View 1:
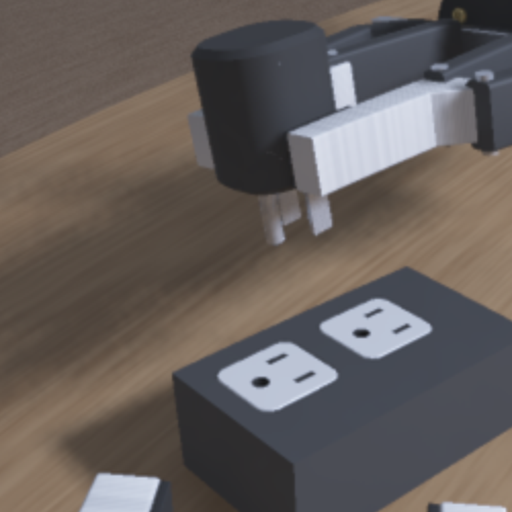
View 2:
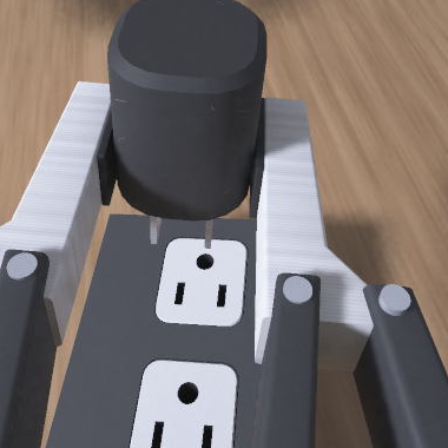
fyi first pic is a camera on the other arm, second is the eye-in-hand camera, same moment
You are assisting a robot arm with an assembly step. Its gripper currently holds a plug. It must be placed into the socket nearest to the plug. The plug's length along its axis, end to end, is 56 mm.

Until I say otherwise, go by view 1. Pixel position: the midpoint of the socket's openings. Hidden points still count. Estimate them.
(276, 374)
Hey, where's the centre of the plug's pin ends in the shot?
(292, 233)
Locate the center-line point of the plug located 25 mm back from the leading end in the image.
(276, 147)
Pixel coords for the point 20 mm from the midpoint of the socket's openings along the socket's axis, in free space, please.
(274, 315)
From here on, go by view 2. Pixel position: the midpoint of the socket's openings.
(202, 278)
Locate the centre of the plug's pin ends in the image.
(184, 219)
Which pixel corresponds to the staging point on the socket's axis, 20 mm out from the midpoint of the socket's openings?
(196, 243)
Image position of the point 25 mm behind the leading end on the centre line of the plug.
(186, 147)
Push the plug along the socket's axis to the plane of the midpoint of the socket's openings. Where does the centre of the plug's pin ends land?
(200, 301)
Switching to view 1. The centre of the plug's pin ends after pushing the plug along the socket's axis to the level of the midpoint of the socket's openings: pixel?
(296, 364)
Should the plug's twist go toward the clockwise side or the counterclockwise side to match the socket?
clockwise
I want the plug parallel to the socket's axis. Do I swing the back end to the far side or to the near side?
Near side
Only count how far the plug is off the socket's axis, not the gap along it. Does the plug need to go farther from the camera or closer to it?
Closer to the camera, by 4.8 mm.
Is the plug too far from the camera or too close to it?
Too far from the camera, by 4.8 mm.
